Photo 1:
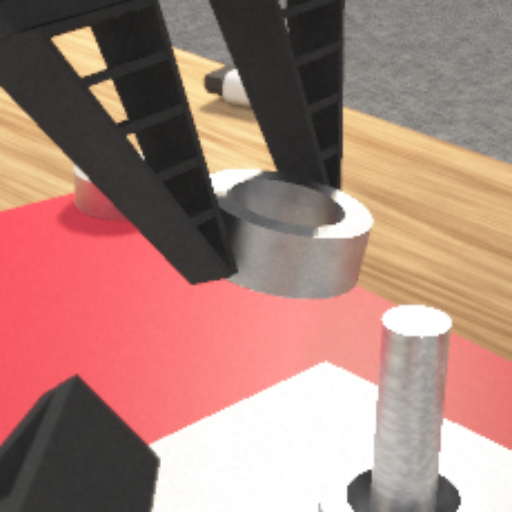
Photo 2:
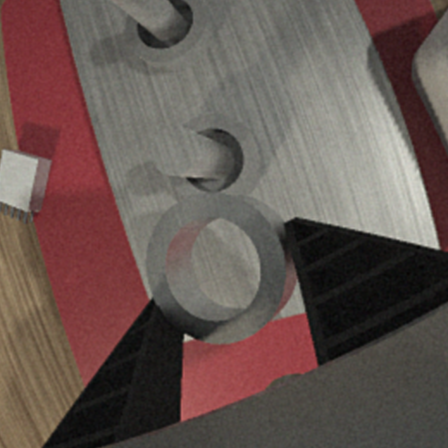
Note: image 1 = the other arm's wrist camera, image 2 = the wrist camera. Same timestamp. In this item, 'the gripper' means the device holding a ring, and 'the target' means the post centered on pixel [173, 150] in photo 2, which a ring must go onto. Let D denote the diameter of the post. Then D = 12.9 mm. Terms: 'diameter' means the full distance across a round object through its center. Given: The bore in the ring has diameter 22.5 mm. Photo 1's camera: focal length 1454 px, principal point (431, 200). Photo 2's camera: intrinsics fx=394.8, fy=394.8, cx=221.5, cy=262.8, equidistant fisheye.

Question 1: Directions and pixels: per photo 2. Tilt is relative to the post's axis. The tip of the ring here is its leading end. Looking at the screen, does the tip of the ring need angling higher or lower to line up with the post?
Higher

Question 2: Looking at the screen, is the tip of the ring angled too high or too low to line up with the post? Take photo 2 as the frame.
Too low

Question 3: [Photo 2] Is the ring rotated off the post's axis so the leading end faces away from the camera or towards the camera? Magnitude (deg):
towards, 9.6°

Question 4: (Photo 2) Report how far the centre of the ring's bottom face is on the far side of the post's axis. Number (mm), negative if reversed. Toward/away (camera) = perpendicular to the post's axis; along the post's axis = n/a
-11

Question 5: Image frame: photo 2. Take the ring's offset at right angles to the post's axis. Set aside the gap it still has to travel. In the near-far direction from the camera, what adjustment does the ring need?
Move it farther from the camera.
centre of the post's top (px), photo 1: (416, 320)
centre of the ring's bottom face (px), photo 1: (274, 261)
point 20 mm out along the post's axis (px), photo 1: (424, 221)
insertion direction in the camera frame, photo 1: [-0.07, 0.93, 0.37]
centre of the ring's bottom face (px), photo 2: (232, 262)
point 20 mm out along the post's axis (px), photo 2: (140, 143)
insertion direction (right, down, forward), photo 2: [0.23, -0.19, 0.96]
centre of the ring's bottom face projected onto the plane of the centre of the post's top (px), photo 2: (234, 260)
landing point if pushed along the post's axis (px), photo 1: (273, 276)

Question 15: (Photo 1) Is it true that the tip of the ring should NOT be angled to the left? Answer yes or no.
yes

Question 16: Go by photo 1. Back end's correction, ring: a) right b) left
b

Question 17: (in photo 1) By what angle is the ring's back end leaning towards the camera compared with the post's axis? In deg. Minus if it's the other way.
-2.4

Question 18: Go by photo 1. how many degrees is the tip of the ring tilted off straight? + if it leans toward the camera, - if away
+2.4°
